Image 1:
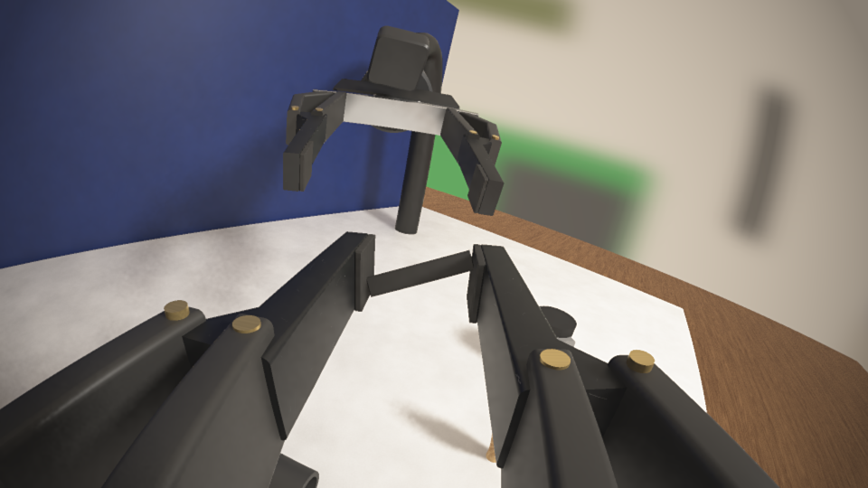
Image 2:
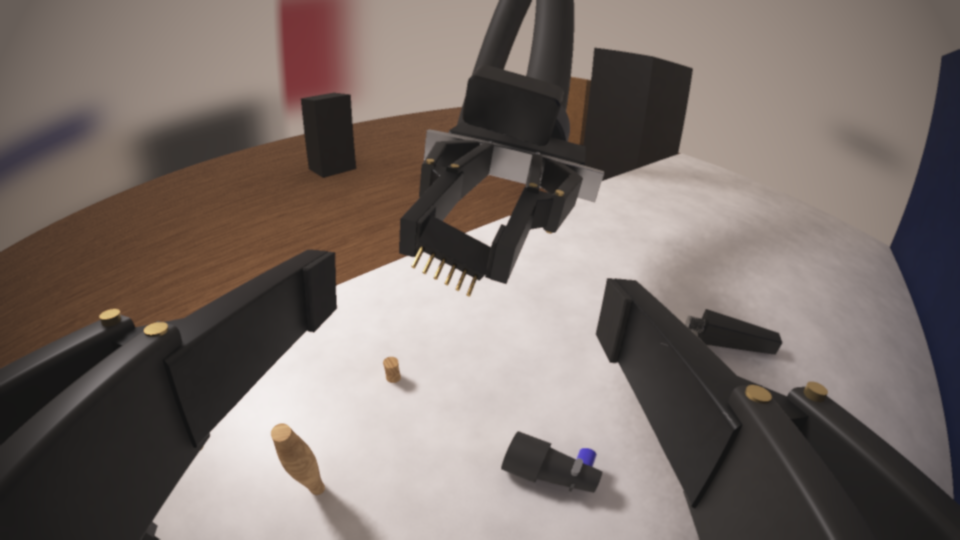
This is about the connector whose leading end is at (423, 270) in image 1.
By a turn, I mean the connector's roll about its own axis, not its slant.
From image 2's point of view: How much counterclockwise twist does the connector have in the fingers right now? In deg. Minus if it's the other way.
-20
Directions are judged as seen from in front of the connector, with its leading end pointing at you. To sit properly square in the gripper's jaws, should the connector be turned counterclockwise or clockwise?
Counterclockwise
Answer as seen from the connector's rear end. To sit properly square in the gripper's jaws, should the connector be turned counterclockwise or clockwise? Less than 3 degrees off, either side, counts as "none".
Clockwise
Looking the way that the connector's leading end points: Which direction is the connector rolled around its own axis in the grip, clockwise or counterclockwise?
Counterclockwise
